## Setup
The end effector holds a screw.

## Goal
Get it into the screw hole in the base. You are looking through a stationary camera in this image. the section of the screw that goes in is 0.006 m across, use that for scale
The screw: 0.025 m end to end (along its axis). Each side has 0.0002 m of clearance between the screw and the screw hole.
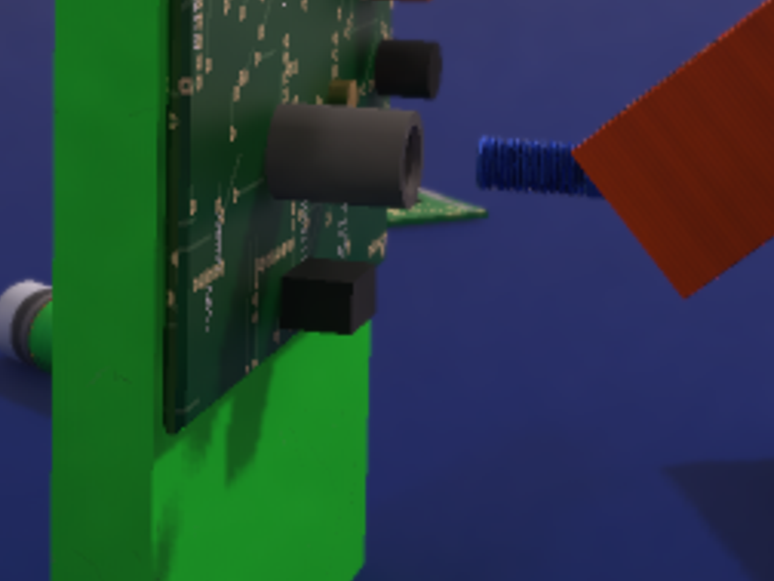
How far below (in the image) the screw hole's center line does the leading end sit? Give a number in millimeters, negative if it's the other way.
-0.3
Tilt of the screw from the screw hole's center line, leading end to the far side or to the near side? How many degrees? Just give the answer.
0°
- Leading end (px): (481, 162)
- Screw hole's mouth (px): (412, 160)
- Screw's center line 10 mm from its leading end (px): (572, 169)
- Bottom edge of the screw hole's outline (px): (410, 188)
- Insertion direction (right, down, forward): [-0.96, -0.06, 0.28]
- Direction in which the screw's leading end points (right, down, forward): [-0.96, -0.06, 0.28]
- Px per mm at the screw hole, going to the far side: 2.1
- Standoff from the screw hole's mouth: 8.1 mm
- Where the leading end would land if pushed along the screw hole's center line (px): (408, 157)
